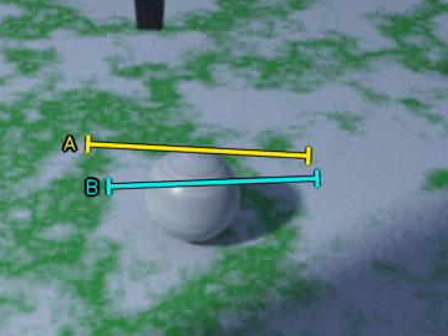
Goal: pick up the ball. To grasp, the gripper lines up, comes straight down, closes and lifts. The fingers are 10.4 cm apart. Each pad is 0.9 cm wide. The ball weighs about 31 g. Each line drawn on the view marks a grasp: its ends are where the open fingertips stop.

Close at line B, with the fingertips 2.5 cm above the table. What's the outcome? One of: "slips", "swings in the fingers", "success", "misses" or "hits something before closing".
success
